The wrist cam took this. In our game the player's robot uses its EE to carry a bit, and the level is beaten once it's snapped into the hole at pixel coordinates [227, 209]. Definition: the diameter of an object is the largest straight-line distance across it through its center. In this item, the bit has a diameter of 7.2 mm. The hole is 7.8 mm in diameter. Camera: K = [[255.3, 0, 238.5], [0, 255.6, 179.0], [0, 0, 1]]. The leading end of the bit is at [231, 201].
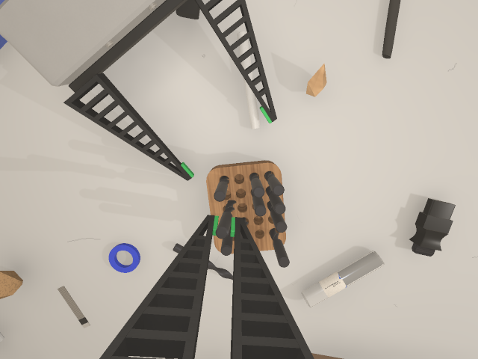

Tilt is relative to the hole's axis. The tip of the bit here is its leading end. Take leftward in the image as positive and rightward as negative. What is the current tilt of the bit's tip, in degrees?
-3°

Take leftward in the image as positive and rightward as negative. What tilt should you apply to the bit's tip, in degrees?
3°

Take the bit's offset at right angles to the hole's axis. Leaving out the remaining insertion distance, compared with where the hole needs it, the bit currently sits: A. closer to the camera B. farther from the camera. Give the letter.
A

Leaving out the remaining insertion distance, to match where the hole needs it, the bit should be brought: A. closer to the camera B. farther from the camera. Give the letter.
B

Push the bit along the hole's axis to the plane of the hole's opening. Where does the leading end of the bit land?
[231, 201]

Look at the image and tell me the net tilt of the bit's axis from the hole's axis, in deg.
3°
